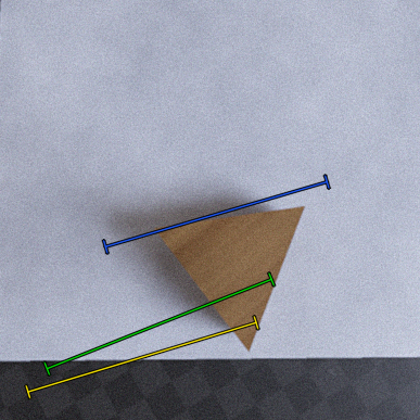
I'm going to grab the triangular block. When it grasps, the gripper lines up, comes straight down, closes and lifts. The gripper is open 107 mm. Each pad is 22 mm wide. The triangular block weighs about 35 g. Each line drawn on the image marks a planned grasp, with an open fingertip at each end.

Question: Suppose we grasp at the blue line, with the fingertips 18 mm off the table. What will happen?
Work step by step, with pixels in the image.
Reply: Open fingertips: (105, 246) and (327, 181)
Way in: clear.
The fingers overlap it by 15 mm from their tips.
Width at the pads: 64 mm
Once gripped, the pads press on it head-on.
Weight: about 35 g
Center of mass: (230, 259), 17 mm horizontally from the middle of where it's gripped
The pads can hold that.
Answer: It's held firmly, and lifts cleanly.
